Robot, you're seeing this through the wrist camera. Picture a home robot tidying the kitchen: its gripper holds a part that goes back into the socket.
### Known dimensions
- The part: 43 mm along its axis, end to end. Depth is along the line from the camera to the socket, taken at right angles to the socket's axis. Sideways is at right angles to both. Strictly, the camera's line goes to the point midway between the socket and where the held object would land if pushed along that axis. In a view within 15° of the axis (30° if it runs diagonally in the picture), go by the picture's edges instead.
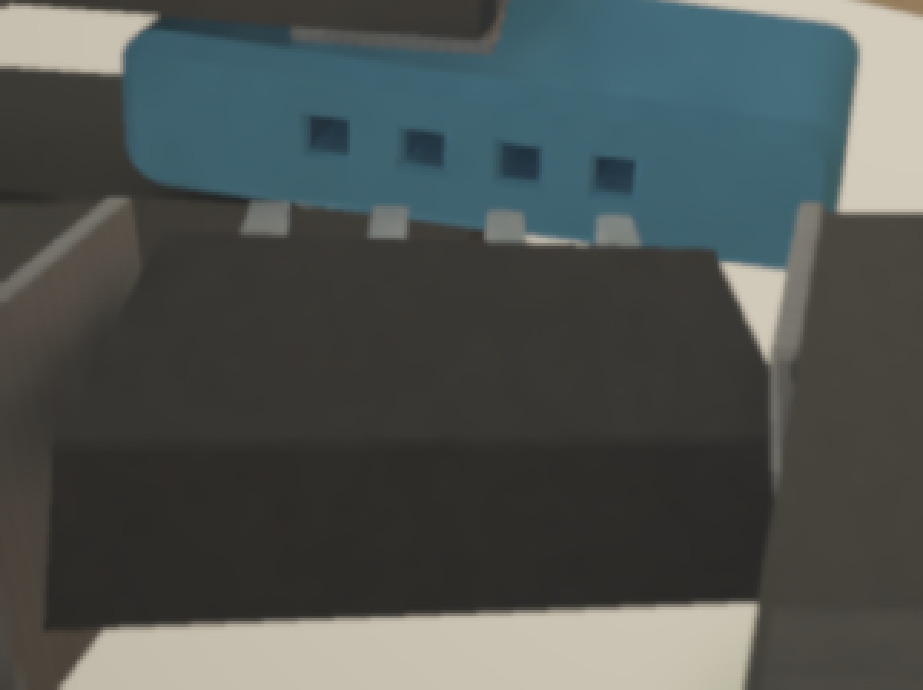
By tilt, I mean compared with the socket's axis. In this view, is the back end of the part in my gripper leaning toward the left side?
No
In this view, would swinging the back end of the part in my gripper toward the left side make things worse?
No
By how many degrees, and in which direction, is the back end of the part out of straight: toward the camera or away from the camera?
19.4°, toward the camera
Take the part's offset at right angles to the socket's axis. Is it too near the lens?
Yes
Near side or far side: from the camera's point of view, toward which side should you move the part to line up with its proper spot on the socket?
Far side
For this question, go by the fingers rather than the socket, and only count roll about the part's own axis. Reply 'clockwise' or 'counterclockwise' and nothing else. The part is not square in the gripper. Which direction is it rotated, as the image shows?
clockwise
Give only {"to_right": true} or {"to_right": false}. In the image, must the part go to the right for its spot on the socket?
{"to_right": false}
